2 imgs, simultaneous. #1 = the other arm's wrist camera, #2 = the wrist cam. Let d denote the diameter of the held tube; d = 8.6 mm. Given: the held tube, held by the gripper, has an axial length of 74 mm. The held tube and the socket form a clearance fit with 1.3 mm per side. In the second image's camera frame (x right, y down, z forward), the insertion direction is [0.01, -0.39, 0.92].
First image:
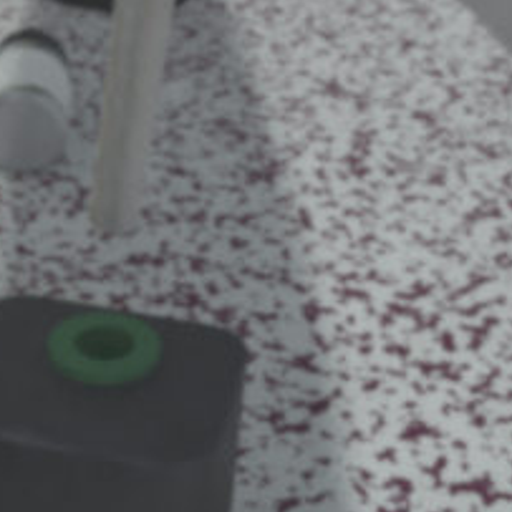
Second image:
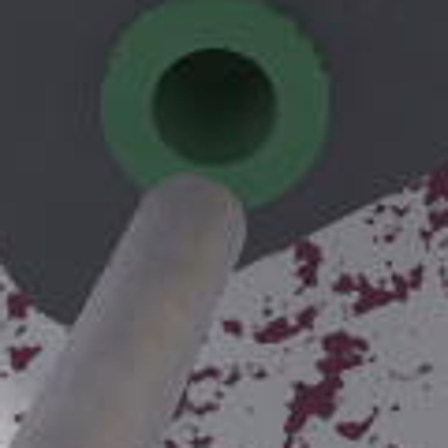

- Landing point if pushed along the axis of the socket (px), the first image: (110, 345)
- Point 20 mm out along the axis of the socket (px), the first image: (106, 245)
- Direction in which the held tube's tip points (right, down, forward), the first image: [-0.15, 0.77, 0.63]
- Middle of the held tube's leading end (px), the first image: (113, 219)
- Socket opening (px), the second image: (214, 108)
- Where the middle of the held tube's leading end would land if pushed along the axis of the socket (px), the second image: (199, 109)
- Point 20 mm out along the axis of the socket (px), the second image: (210, 197)
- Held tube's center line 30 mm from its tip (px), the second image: (110, 396)
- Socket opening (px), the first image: (104, 342)
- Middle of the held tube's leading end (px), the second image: (191, 226)
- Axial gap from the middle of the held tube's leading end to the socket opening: 25.6 mm

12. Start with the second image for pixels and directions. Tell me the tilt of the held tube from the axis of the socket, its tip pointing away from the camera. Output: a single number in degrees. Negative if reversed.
1.0
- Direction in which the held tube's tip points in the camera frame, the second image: [0.16, -0.36, 0.92]

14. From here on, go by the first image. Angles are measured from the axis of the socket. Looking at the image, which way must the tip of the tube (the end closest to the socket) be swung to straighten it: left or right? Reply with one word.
right
